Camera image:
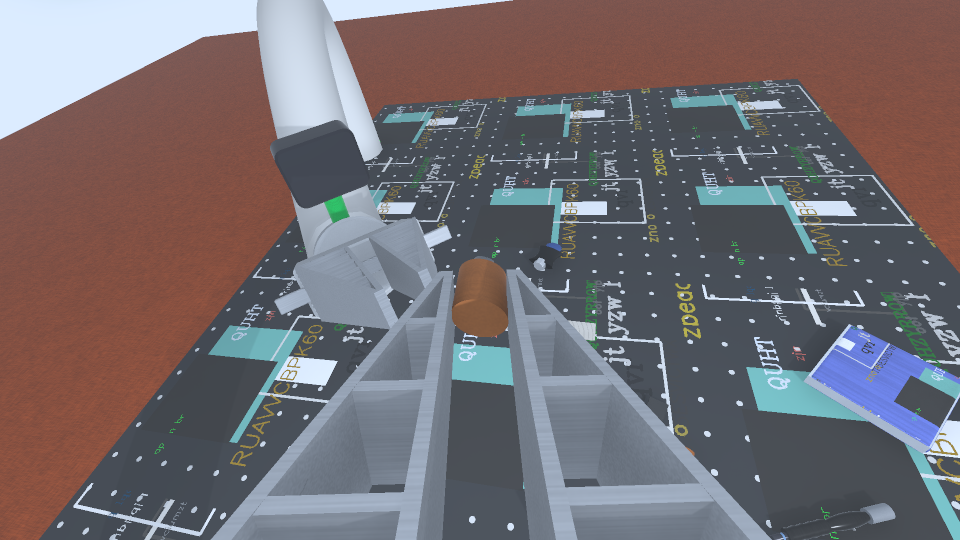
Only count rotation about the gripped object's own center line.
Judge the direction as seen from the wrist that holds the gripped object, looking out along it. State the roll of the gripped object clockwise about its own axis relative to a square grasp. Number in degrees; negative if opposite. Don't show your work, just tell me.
18
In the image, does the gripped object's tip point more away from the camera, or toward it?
Away
